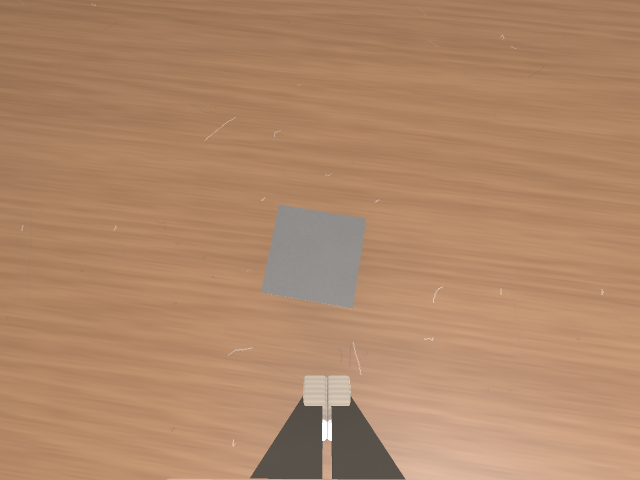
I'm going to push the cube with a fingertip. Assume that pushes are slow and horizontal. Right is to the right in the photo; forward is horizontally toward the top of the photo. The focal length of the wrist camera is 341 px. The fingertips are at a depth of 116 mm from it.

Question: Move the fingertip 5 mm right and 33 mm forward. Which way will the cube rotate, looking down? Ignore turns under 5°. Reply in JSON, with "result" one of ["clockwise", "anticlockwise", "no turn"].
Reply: {"result": "anticlockwise"}
